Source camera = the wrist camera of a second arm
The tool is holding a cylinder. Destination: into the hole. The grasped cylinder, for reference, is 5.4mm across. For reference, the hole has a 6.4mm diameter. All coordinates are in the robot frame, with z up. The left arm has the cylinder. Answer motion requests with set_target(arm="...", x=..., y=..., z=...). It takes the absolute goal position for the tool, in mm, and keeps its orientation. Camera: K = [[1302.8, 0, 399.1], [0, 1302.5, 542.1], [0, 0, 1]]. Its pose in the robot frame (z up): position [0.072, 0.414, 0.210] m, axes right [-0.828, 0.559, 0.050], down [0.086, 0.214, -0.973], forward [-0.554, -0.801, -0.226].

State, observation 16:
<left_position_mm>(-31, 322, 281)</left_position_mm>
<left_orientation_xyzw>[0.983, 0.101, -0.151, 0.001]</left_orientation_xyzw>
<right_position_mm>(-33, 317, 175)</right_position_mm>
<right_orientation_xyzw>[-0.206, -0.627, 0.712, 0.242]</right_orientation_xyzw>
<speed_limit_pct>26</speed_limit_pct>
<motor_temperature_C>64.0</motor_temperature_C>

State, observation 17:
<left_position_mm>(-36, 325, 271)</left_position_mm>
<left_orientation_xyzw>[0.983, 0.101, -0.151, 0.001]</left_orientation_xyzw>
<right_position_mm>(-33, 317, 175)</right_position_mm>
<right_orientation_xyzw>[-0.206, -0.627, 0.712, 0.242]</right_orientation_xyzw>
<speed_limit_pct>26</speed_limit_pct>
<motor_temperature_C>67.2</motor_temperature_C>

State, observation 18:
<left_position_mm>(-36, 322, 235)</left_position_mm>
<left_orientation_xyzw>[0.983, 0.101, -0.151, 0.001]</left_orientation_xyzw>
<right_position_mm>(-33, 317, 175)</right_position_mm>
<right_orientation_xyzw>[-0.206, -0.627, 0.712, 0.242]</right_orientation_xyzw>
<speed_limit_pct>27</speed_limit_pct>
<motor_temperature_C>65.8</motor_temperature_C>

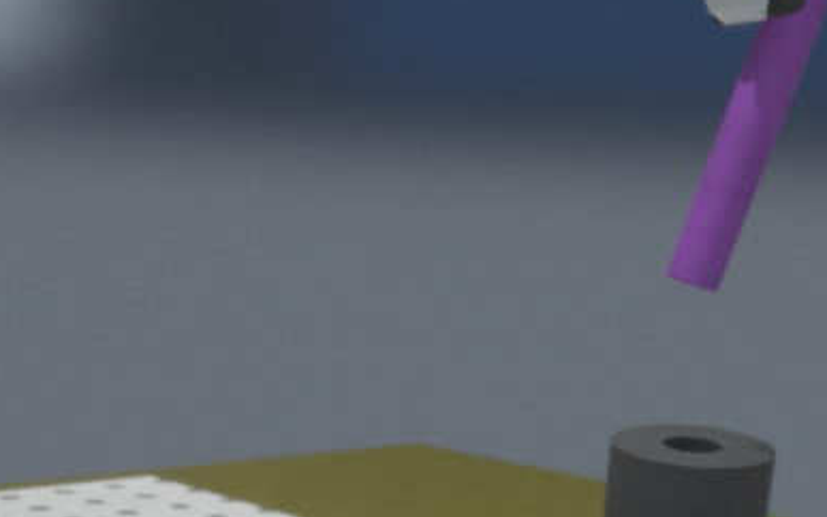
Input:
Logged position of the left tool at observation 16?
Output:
(-31, 322, 281)
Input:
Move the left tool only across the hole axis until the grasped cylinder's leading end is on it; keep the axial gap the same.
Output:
set_target(arm="left", x=-39, y=322, z=235)
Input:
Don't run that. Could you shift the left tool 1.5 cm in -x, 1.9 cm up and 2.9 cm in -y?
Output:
set_target(arm="left", x=-51, y=293, z=254)
